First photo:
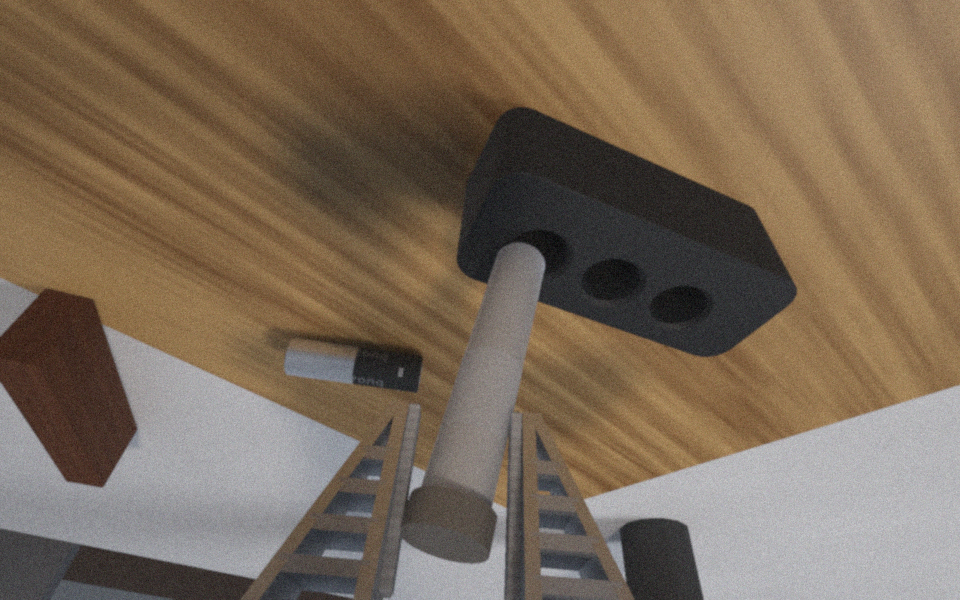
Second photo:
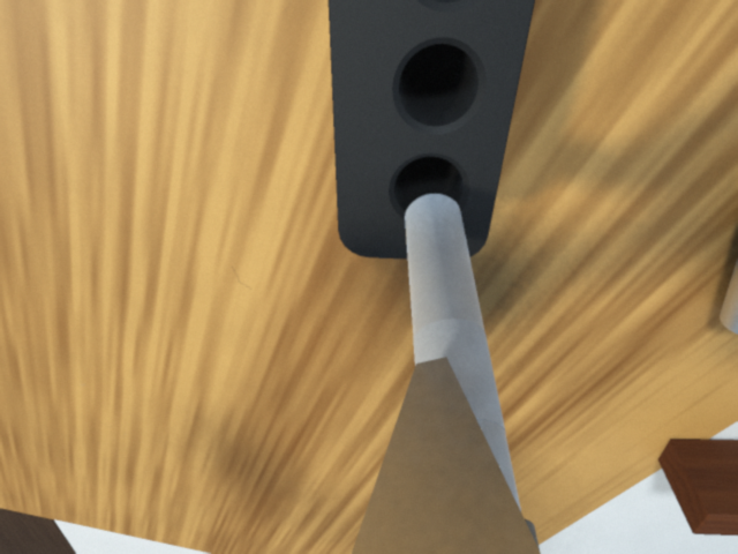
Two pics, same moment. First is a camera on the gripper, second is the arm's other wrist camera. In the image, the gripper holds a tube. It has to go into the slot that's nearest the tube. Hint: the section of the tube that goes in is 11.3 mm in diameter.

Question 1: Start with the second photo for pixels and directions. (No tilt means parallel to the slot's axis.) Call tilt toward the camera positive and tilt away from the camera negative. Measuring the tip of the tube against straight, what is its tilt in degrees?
+10°

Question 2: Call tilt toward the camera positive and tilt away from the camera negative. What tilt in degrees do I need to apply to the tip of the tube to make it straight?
-10°

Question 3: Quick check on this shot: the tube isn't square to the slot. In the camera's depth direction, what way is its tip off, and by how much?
Toward the camera, 10°

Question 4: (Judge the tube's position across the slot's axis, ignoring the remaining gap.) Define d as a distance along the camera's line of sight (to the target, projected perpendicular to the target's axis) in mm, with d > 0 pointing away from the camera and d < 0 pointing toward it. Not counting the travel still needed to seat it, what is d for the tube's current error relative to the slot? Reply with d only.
4

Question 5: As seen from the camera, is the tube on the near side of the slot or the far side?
far

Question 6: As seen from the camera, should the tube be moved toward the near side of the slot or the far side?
near
